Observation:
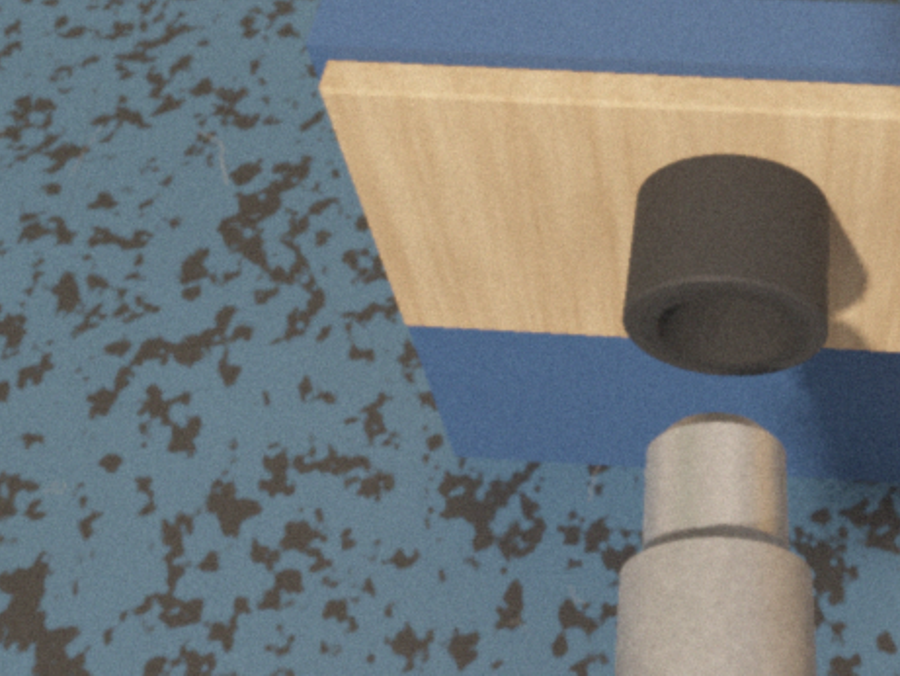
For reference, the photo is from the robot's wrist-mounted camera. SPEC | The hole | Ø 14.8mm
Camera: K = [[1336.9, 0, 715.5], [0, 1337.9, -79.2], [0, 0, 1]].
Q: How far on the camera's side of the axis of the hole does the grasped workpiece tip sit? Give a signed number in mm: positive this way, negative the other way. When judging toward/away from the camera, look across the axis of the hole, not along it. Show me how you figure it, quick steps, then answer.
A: Tip at (715, 436), hole at (724, 331)
Gap along the axis ≈ 10.4 mm
Pushed straight in, it lands at (721, 340)
Its miss has a component of 9.3 px away from the camera
Scale that way ≈ 4.41 px/mm
Offset = 9.3 / 4.41 = 2.1 mm
Answer: -2.1
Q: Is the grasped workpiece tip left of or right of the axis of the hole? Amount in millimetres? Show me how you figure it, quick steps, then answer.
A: Tip at (715, 436), hole at (724, 331)
Gap along the axis ≈ 10.4 mm
Pushed straight in, it lands at (721, 340)
Its miss has a component of 2.3 px left
Scale that way ≈ 9.36 px/mm
Offset = 2.3 / 9.36 = 0.2 mm
Answer: Left, 0.2 mm
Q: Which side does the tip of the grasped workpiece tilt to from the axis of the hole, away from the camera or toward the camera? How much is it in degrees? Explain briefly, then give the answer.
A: If it were straight, the grasped workpiece would be seen about 67° from end-on
It's seen about 64° from end-on
Its tail end leans 67 - 64 = 3° toward the camera, so its tip points away from the camera
Answer: Away, 3°
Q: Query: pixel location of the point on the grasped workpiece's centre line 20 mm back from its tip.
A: (715, 647)
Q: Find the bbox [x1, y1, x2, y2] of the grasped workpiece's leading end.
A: [668, 412, 763, 458]
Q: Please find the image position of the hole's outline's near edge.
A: (727, 297)
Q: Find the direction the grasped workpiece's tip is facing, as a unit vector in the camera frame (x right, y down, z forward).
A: [0.00, -0.68, 0.74]
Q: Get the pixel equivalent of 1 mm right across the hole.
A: 9.4
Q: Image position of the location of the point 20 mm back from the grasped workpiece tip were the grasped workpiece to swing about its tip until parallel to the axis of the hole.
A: (702, 651)
